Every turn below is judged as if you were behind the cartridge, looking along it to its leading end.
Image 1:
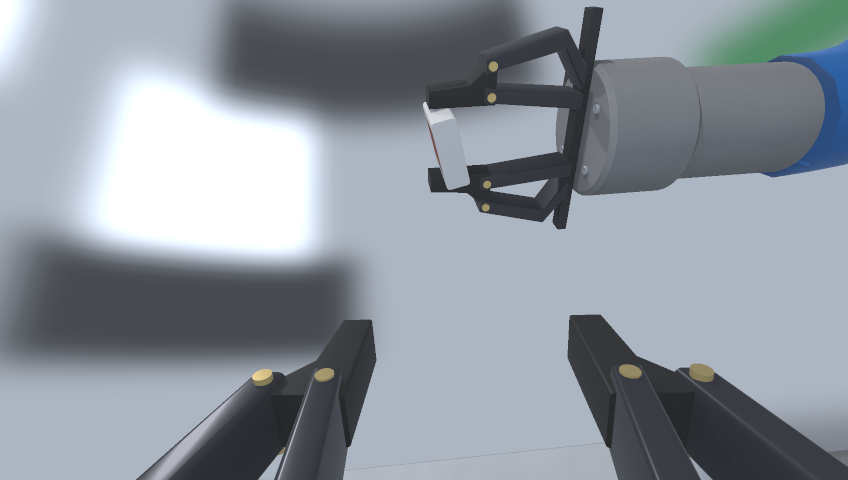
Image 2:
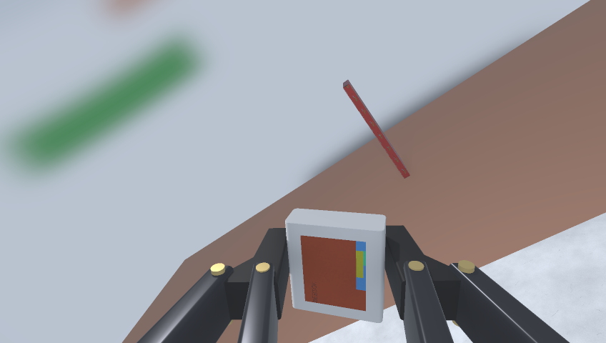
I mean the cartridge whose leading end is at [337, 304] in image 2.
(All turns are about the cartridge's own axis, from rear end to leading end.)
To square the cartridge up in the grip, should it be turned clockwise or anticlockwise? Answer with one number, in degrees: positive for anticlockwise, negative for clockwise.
13.1
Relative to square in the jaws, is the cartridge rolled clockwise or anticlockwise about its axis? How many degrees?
13.1 degrees clockwise
